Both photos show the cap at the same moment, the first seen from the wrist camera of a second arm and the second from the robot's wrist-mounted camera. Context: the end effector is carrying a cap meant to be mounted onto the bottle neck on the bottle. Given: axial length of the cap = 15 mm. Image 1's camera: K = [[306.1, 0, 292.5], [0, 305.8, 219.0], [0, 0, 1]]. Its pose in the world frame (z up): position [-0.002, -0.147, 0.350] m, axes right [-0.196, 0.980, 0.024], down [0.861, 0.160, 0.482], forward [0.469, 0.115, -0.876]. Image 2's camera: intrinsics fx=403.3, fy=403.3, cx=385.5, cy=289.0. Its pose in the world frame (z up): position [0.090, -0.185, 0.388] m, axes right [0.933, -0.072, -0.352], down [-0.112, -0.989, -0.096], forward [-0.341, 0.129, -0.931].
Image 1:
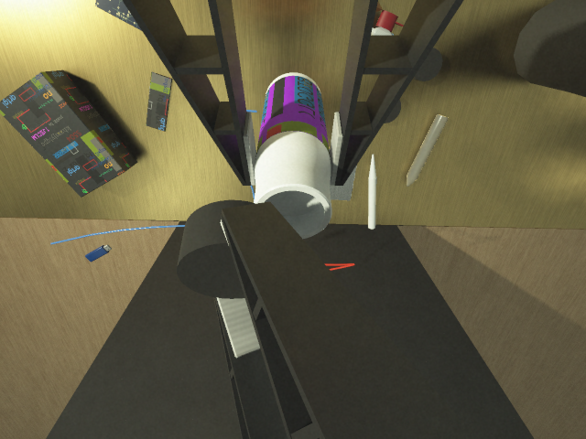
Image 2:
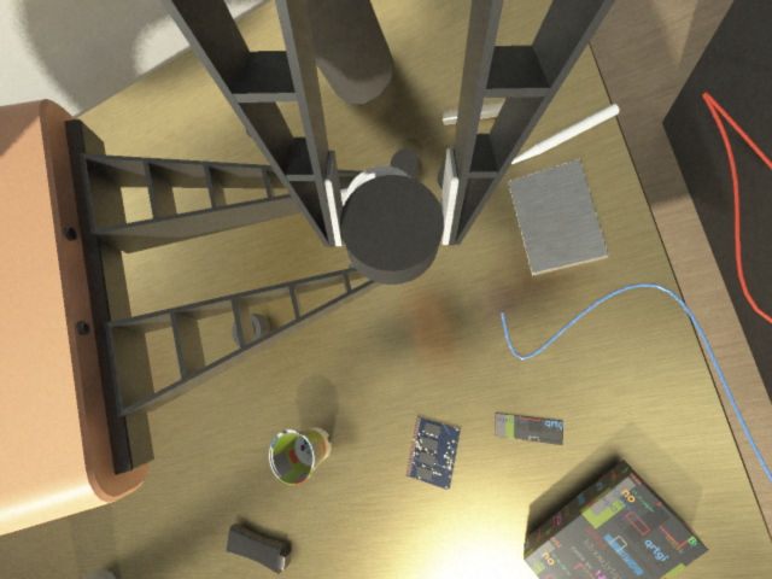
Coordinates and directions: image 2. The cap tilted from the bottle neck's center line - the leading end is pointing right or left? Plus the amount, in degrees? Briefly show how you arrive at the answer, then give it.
Leading end at [392, 240]
10 mm back along its center line: [391, 227]
If it were straight, that would be at [390, 231]
The difference has a component of 2.0 px right
At about 3.37 px/mm, that's 2.0 / 3.37 = 0.6 mm
Its back end leans asin(0.6 / 10) = 3° that way, so its leading end points left
Answer: Left, 3 deg

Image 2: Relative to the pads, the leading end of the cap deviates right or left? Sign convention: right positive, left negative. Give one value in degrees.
0

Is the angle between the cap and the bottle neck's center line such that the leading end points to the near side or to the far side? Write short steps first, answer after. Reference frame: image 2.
If it were straight, the cap would be seen about 16° from end-on
It's seen about 22° from end-on
Its back end leans 22 - 16 = 6° to the far side, so its leading end points to the near side
Answer: Near side

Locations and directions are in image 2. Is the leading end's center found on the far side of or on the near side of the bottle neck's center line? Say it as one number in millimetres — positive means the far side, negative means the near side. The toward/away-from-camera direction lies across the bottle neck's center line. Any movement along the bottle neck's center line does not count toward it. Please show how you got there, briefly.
Image 2: leading end at [392, 240], bottle neck at [382, 199]
Image 1: leading end at [235, 232], bottle neck at [292, 215]
Let g be the gap along the axis, d the offset away from image 2's camera, and s the offset to the right in image 2
s ≈ 0.8 mm
In image 2 it looks -13.0 mm out along the axis: 0.37 g + 0.93 d - 0.01 s = -13.0
In image 1 it looks 5.6 mm out along the axis: 0.71 g + 0.06 d + 0.7 s = 5.6
Solving: g = 8.6 mm, d = -17.4 mm
Answer: -17.4
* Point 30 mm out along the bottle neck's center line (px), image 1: [291, 297]
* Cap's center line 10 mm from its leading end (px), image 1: [234, 260]
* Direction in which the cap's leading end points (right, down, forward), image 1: [-0.08, -0.76, 0.64]
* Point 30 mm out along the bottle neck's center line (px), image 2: [374, 159]
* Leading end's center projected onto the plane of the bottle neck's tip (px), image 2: [393, 247]
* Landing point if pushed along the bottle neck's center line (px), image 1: [239, 213]
